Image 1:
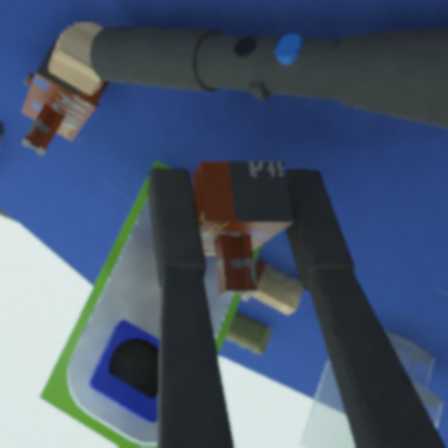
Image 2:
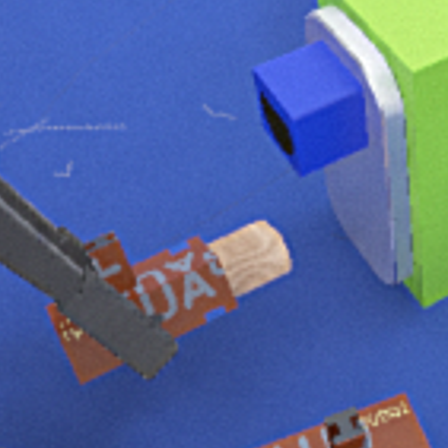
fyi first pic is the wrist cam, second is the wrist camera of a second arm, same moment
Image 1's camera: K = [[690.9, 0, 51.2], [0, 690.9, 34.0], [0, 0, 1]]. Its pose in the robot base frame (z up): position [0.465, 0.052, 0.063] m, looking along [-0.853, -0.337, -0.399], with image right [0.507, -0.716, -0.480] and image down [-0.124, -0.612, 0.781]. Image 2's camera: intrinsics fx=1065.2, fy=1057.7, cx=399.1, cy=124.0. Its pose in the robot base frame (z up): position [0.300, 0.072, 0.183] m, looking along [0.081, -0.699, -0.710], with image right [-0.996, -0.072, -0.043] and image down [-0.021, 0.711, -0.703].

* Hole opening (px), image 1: (137, 369)
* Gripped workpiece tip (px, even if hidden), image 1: (198, 239)
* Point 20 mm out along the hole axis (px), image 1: (149, 367)
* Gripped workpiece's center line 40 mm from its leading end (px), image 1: (241, 195)
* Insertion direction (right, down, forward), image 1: [0.00, 0.46, 0.89]
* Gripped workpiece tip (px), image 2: (276, 241)
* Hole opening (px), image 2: (276, 123)
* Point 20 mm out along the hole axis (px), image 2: (171, 169)
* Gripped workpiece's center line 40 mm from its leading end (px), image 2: (81, 335)
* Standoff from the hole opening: 4 mm
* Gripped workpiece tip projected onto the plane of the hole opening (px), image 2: (295, 232)
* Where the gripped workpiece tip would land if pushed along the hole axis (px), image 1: (195, 242)
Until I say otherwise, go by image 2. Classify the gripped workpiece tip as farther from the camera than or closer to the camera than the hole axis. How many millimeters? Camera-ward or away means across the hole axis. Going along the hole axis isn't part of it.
Farther, 24 mm
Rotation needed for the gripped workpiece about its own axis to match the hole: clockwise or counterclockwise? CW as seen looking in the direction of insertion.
Clockwise
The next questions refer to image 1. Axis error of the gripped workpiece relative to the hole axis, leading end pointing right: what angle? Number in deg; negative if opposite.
0
